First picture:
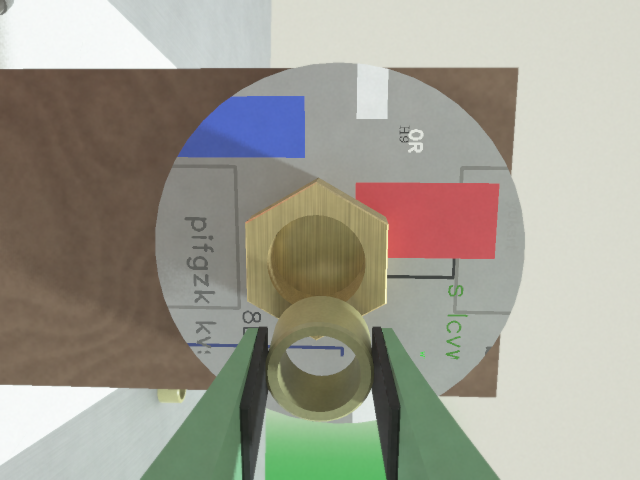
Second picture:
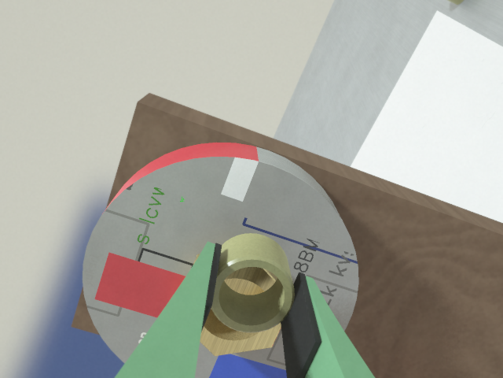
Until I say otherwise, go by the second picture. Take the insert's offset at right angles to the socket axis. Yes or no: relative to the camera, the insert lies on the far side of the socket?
No

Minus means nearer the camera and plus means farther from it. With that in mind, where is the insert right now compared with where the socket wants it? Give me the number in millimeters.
-18.6 mm

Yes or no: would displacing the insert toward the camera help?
No

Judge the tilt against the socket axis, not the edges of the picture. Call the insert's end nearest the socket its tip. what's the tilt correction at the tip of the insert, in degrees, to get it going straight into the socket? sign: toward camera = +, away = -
+3°

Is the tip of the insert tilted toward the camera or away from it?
away

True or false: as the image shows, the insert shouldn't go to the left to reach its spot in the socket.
False

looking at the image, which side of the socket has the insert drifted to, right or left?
right
